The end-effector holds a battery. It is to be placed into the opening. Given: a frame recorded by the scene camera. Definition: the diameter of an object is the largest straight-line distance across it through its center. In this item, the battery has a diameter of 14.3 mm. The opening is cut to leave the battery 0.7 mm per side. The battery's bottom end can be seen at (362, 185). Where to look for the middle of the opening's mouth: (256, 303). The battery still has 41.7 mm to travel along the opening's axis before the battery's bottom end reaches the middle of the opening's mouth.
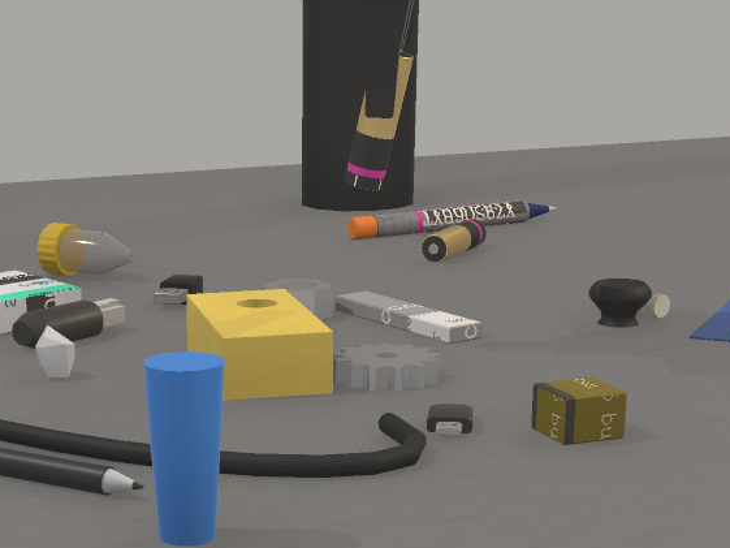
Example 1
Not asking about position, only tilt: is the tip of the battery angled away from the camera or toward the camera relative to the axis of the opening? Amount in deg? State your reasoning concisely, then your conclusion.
If it were straight, the battery would be seen about 82° from end-on
It's seen about 77° from end-on
Its tail end leans 82 - 77 = 5° toward the camera, so its tip points away from the camera
=> away, 5°

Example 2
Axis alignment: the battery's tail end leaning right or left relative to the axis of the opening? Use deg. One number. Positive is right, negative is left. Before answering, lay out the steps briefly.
Tip at (362, 185)
20 mm back along its center line: (375, 133)
If it were straight, that would be at (363, 131)
The difference has a component of 11.4 px right
At about 2.71 px/mm, that's 11.4 / 2.71 = 4.2 mm
Its tail end leans asin(4.2 / 20) = 12° that way, so its tip points left
=> 12
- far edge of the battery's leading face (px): (362, 180)
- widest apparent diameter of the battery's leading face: 38 px
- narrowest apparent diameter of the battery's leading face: 9 px
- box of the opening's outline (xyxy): [236, 299, 277, 307]
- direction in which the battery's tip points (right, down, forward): [-0.17, 0.89, 0.43]
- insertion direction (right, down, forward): [0.03, 0.95, 0.32]
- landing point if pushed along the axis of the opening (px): (361, 294)
